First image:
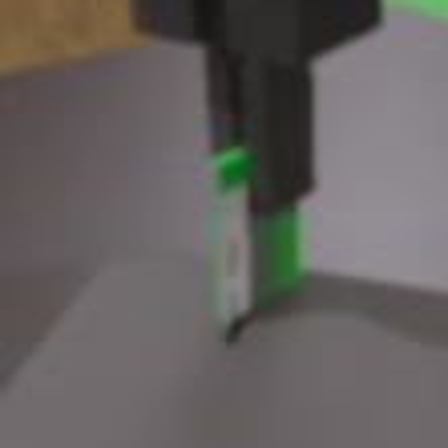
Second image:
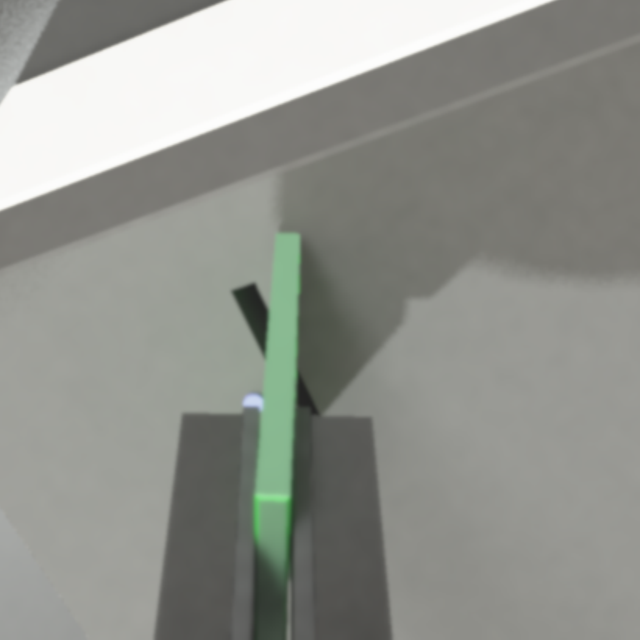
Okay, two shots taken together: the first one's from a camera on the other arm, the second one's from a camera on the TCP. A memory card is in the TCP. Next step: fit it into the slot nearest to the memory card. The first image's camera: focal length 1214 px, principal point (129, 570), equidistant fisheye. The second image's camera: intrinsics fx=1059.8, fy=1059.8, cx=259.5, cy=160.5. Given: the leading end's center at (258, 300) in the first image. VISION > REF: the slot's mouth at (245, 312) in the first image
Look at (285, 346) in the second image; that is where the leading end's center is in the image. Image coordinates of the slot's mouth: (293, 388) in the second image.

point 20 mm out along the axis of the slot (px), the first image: (246, 216)
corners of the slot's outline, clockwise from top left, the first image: (255, 283), (267, 285), (234, 344), (221, 342)
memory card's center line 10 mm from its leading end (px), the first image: (257, 253)
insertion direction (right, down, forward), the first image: [0.04, 0.76, 0.65]
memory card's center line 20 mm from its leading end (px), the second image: (277, 503)
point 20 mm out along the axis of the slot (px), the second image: (294, 549)
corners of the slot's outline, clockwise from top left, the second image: (230, 290), (255, 281), (351, 478), (328, 485)
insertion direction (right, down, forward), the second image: [0.03, -0.42, 0.91]
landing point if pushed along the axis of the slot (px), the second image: (285, 343)
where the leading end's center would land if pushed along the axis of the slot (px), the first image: (258, 301)
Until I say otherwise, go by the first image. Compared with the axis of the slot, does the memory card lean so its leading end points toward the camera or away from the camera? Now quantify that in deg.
0 degrees
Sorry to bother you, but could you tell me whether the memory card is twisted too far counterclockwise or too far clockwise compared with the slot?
Clockwise
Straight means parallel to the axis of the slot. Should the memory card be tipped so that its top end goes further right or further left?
right
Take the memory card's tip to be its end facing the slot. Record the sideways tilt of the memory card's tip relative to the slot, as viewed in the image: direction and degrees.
Right, 2°
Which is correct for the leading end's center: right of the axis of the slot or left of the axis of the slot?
right
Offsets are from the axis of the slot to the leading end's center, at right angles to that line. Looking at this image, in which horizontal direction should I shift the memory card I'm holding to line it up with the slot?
To the left.
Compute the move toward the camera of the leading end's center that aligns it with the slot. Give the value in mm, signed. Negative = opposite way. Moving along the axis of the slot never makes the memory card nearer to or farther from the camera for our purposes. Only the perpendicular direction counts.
5
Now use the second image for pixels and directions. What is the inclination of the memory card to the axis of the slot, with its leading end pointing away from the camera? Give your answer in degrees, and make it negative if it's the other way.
-1
